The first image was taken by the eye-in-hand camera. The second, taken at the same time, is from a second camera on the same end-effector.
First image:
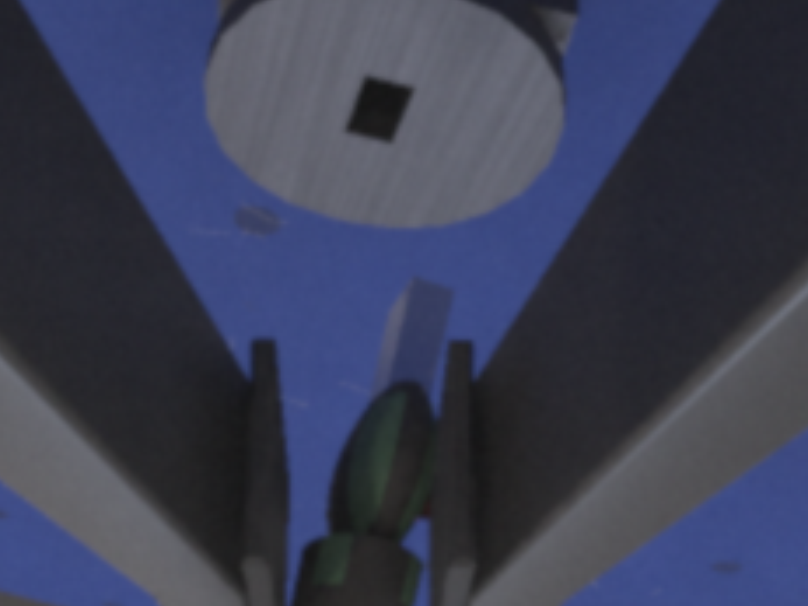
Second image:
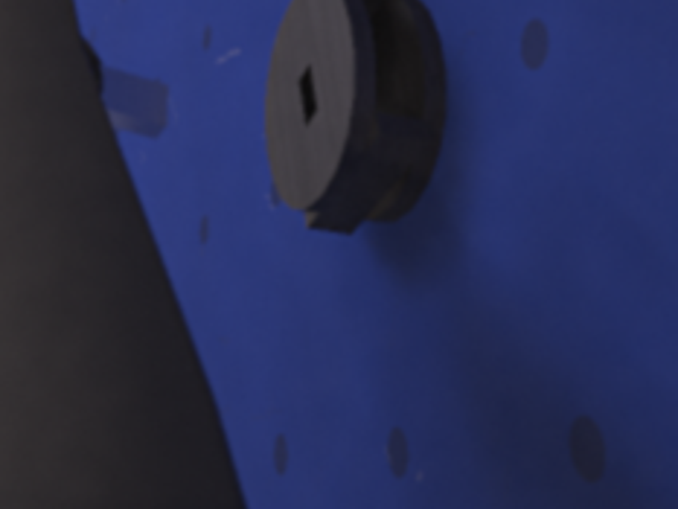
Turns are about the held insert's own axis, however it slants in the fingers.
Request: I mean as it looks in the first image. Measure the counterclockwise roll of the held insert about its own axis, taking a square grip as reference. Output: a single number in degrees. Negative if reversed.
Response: -15
